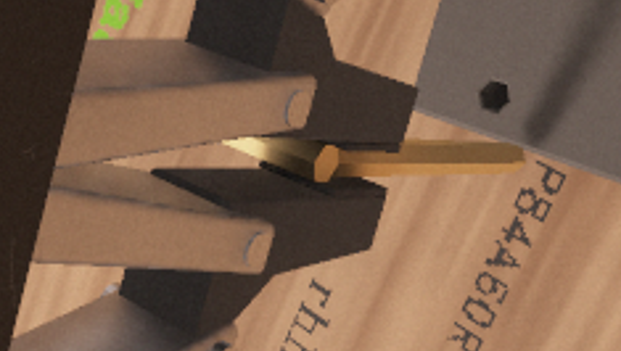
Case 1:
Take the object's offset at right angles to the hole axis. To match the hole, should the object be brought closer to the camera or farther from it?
Farther

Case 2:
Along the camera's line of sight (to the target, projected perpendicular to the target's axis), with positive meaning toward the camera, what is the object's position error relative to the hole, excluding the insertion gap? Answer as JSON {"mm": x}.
{"mm": 7.4}

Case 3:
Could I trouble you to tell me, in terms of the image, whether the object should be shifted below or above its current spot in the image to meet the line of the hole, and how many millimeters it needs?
Above, 12.5 mm
